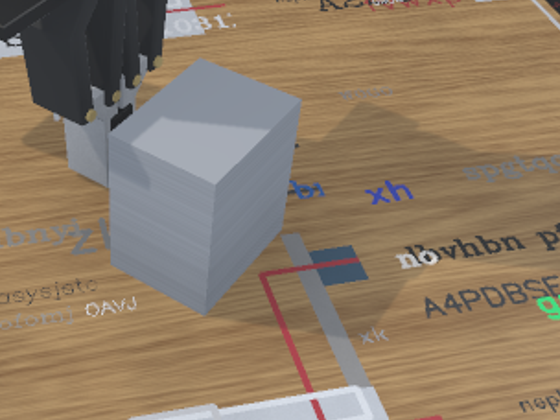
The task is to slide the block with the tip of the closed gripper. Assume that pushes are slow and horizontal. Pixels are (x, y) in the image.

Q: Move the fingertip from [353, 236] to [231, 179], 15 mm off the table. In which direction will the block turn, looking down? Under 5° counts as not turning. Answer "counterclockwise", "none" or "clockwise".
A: counterclockwise
